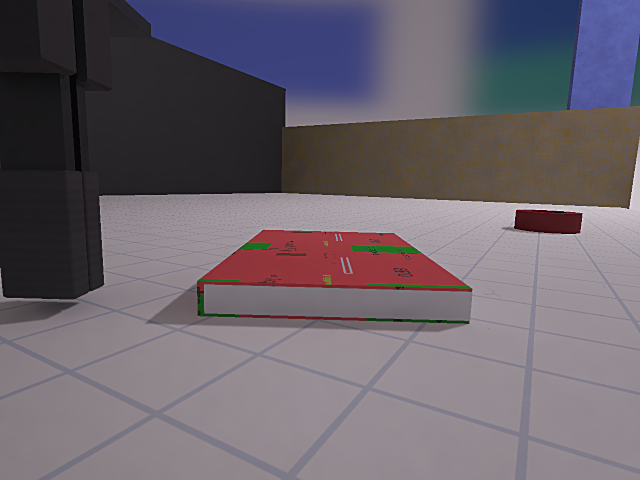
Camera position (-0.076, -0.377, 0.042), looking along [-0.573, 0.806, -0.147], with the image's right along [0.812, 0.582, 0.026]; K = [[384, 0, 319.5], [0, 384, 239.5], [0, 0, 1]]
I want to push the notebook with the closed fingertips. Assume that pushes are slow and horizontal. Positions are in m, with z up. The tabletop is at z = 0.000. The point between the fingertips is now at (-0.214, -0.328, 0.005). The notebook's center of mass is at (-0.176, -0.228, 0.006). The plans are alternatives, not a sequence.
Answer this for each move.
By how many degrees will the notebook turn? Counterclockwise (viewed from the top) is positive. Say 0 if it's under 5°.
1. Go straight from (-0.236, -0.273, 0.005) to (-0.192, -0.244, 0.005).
0
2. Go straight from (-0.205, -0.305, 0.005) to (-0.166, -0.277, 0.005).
18
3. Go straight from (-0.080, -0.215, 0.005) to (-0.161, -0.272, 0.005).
-38
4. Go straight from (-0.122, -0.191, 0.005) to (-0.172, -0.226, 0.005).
0
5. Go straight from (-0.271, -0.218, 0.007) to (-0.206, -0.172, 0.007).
-32
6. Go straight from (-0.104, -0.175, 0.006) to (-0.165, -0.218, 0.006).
0
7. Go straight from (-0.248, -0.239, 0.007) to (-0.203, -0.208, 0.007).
-22
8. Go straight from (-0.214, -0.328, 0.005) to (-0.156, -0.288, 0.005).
19
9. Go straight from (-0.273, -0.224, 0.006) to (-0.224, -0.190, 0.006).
-19
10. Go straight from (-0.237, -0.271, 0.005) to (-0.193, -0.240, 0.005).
0
